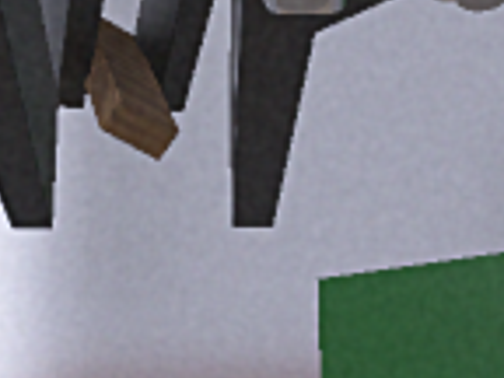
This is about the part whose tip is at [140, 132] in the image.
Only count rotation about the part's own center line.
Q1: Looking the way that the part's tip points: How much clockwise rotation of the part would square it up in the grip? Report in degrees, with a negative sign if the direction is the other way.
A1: 24.1

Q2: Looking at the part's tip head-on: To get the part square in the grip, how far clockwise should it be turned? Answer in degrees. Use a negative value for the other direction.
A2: -24.1

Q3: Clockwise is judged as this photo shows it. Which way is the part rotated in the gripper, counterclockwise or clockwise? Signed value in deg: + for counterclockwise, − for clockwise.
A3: -24.1

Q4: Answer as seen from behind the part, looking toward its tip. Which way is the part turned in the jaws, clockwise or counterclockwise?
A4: Counterclockwise
